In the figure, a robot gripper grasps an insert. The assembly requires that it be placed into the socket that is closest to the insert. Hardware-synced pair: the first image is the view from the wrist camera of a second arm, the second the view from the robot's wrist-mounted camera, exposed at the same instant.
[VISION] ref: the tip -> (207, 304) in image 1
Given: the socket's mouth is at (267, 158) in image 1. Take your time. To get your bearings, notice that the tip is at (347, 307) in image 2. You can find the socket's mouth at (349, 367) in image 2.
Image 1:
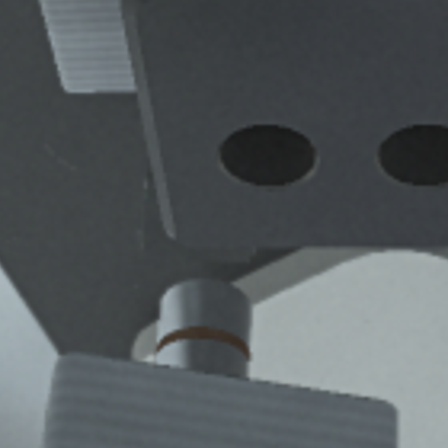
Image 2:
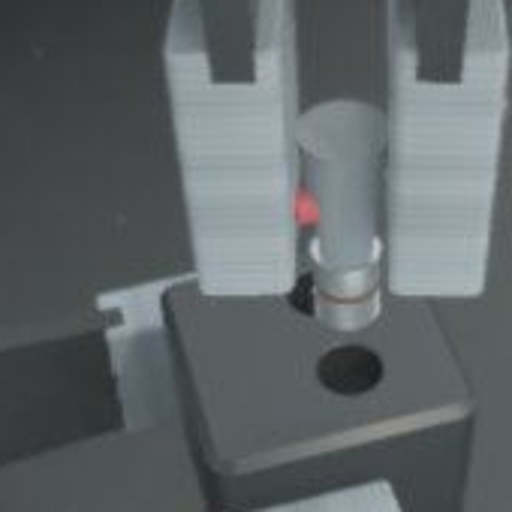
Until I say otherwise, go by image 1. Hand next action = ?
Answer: Move the insert 5 mm right and 1 mm away from the camera. Then push it straight in.
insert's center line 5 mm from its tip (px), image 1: (203, 352)
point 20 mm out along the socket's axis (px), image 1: (258, 330)
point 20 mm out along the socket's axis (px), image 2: (348, 270)
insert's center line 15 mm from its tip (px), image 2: (345, 223)
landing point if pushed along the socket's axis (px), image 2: (348, 394)
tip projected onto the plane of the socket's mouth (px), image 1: (219, 148)
